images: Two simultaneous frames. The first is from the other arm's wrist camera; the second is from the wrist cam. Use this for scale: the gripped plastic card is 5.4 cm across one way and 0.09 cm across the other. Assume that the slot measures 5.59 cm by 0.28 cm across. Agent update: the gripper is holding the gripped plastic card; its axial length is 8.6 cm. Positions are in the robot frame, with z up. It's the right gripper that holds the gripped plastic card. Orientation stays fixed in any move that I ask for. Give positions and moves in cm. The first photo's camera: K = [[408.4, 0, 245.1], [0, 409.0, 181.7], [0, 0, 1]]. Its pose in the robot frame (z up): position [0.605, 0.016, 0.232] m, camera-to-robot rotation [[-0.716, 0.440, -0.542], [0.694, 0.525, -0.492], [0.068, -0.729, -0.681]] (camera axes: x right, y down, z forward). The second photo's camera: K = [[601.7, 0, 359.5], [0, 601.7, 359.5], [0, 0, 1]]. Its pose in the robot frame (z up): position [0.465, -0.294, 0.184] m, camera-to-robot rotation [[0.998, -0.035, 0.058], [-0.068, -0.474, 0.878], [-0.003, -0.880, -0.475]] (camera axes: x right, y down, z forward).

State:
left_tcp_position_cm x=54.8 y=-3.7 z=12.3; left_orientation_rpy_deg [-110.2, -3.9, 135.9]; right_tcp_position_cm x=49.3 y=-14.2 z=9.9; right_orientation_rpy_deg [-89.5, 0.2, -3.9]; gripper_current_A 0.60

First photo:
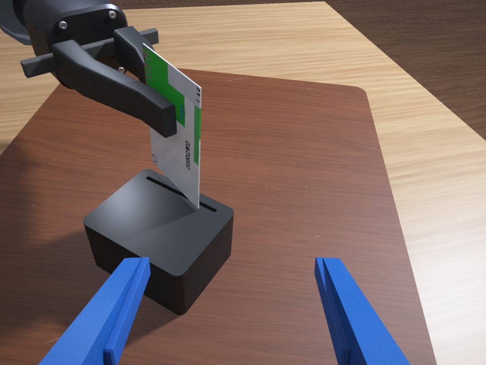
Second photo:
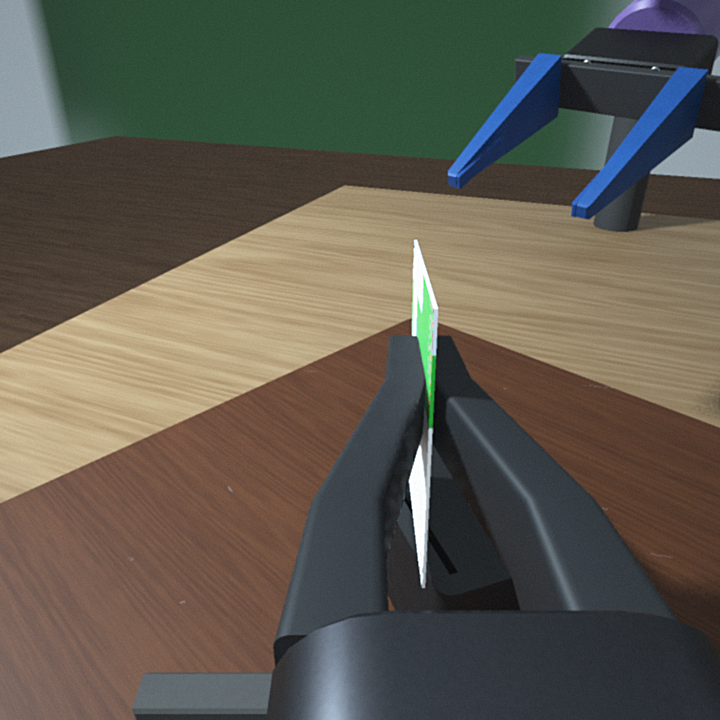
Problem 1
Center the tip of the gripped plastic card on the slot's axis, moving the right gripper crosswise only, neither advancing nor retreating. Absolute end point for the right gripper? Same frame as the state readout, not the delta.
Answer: x=49.4 y=-13.5 z=9.9
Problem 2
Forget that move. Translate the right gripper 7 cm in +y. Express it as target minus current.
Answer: x=0.0 y=7.0 z=0.0
